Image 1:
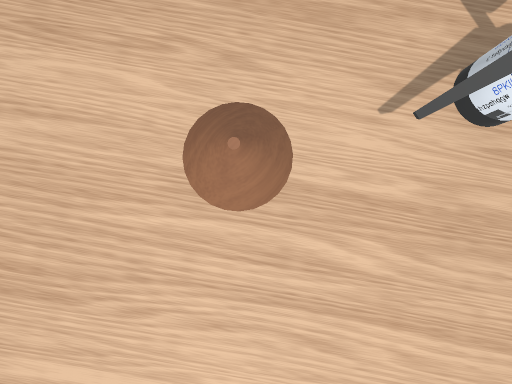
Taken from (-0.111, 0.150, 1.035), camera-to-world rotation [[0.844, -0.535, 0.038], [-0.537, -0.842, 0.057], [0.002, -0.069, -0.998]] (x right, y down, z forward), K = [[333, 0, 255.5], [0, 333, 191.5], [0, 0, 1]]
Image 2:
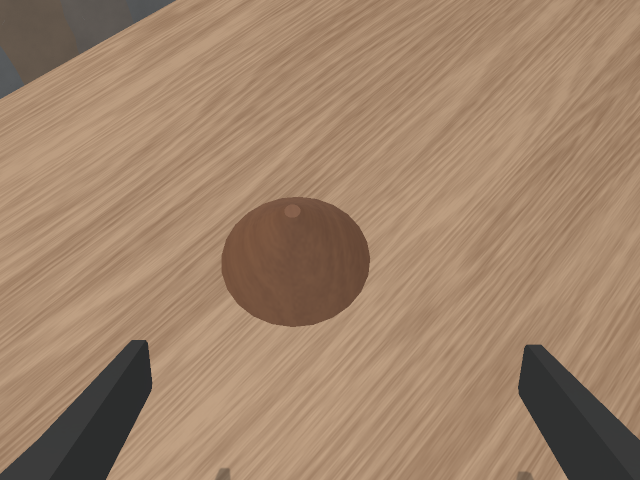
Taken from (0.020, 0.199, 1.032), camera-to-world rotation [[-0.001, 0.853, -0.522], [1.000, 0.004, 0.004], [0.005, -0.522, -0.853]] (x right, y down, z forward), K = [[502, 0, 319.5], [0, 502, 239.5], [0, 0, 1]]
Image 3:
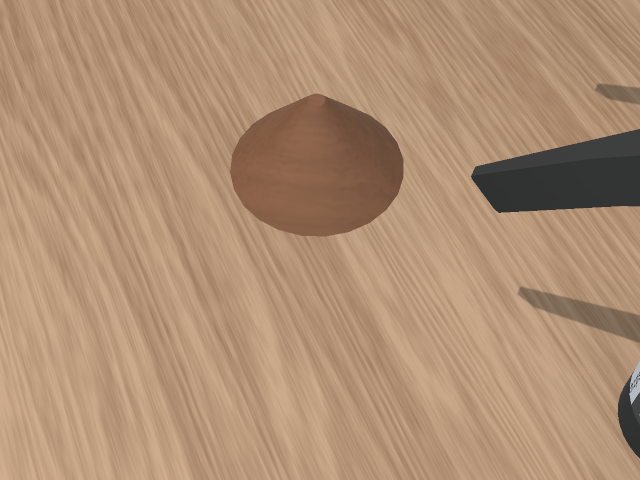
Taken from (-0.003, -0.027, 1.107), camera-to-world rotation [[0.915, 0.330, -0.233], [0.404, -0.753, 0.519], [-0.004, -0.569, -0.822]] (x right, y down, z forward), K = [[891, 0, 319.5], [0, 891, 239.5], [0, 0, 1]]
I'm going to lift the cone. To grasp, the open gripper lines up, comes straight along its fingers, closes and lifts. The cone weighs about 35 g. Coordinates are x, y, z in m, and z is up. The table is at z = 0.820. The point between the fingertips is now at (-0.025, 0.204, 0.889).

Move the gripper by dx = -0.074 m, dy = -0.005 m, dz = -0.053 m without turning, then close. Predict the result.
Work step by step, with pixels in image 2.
Open fingertips: (201, 241) and (436, 244)
Their height above the table: 0.016 m
Way in: clear.
The fingers overlap it by 0.017 m from their tips.
They meet a corner or a slope.
That's too steep for friction to hold.
Answer: It slips out of the fingers as they lift.

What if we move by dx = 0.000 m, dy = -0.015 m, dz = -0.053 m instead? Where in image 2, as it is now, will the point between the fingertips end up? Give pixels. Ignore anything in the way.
(292, 408)

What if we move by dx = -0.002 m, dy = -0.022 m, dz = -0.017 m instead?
(266, 374)
